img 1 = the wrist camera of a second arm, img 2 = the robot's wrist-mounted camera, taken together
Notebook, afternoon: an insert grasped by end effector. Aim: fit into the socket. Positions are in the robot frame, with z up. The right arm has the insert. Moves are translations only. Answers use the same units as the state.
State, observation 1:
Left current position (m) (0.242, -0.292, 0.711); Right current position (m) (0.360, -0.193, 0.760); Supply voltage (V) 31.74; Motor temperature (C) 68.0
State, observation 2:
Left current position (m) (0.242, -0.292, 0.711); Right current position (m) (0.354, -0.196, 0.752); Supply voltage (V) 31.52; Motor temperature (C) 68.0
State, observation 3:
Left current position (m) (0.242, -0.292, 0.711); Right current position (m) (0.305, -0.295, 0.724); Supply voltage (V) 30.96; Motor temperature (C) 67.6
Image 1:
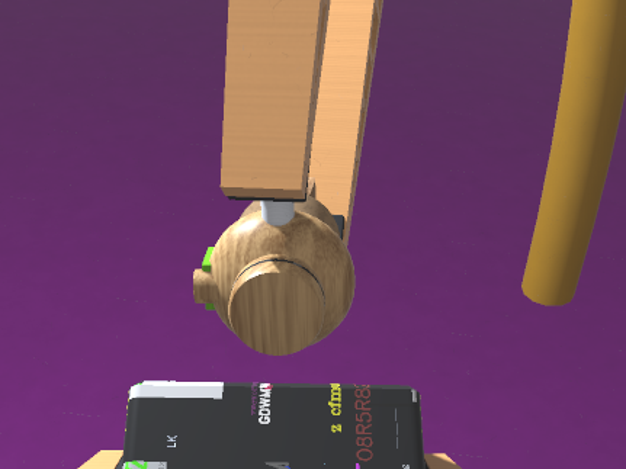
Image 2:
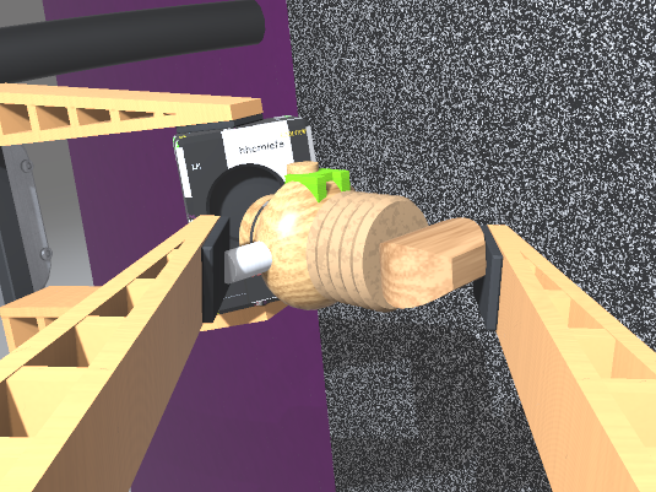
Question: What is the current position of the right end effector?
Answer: (0.305, -0.295, 0.724)

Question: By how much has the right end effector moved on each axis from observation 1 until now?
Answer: (-0.055, -0.102, -0.036)
